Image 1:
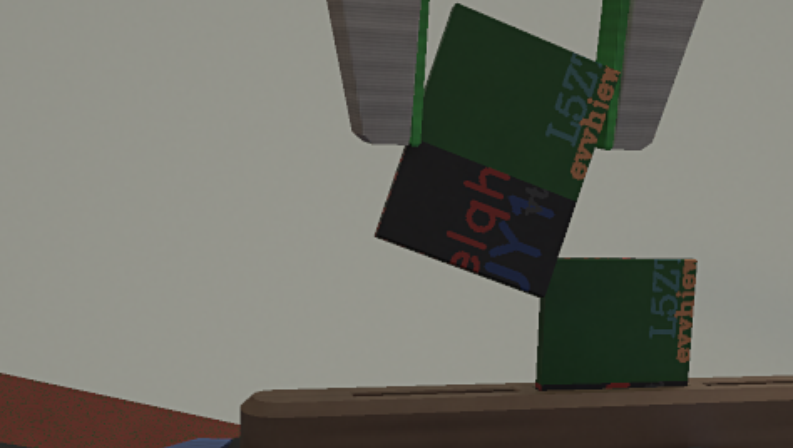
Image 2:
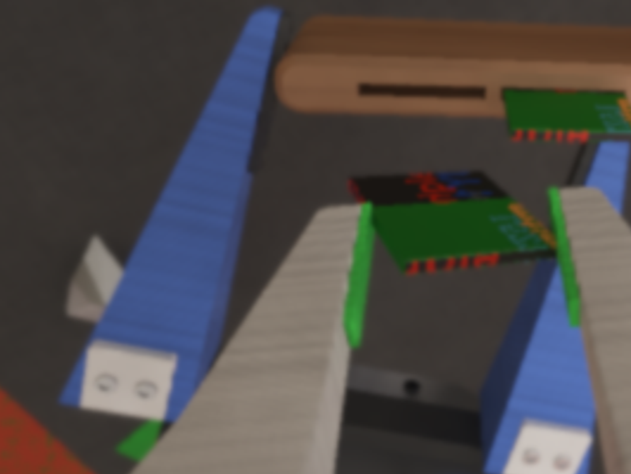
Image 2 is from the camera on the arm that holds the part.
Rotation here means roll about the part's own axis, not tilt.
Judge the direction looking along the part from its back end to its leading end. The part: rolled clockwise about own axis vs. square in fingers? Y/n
yes
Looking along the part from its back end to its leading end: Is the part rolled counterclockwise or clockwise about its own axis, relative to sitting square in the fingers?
clockwise
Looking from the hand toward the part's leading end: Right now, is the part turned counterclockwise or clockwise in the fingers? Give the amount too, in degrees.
clockwise, 11°
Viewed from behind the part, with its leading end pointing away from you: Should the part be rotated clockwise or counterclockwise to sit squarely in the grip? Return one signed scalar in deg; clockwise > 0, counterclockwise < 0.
-11
